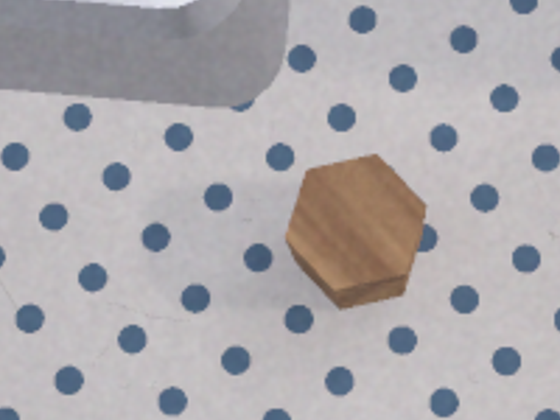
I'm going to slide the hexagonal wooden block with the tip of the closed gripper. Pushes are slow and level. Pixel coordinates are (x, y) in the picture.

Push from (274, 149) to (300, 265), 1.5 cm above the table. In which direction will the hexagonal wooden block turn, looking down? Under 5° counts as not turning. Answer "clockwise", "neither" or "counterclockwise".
counterclockwise
